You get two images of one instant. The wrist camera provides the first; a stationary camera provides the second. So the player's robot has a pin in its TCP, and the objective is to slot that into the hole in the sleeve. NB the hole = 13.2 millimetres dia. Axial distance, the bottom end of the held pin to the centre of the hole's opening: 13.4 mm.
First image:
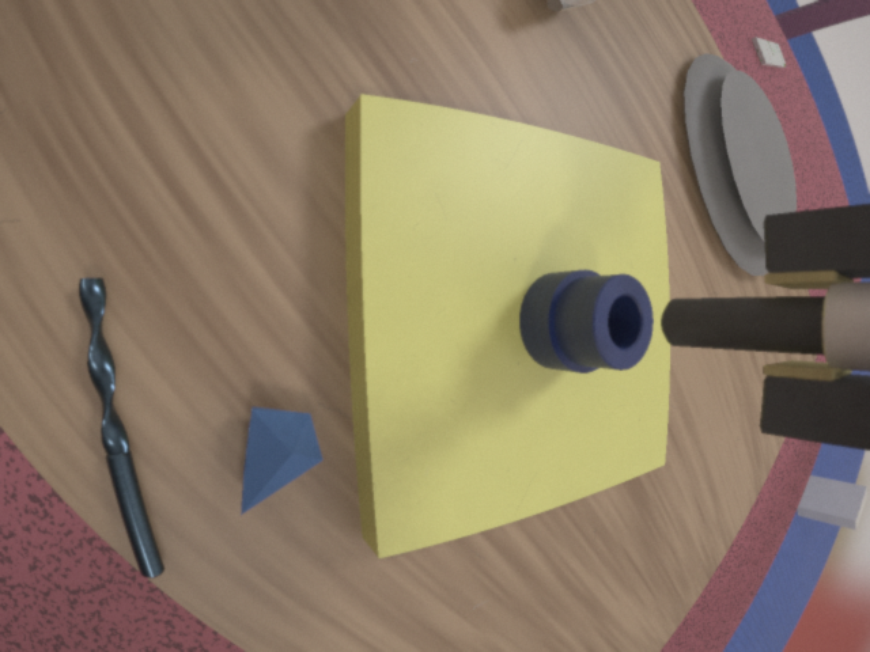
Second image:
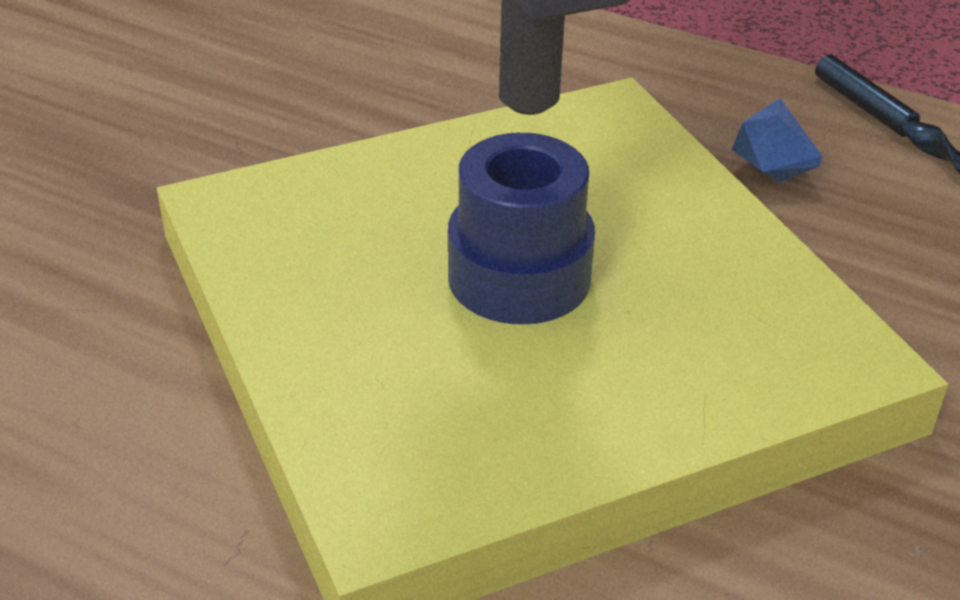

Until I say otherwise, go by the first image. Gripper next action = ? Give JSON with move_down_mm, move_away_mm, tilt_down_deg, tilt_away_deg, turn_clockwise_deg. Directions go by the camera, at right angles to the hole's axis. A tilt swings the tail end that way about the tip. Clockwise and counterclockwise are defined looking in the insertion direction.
{"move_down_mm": 0.2, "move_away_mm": 0.3, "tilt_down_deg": 0, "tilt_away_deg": 0, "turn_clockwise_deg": 0}
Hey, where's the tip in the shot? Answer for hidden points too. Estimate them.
(669, 322)
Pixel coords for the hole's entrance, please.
(626, 322)
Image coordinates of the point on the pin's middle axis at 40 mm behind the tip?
(838, 326)
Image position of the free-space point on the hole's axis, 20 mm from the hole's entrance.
(694, 323)
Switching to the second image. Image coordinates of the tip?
(528, 103)
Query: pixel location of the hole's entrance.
(523, 167)
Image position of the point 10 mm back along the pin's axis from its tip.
(531, 53)
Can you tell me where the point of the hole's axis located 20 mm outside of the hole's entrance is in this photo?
(528, 70)
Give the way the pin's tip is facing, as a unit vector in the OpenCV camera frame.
[-0.01, 0.76, 0.65]
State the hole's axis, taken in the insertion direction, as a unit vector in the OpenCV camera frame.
[-0.01, 0.76, 0.65]
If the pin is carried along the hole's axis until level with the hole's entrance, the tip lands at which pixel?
(526, 167)
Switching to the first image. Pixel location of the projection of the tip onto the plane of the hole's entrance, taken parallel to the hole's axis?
(625, 321)
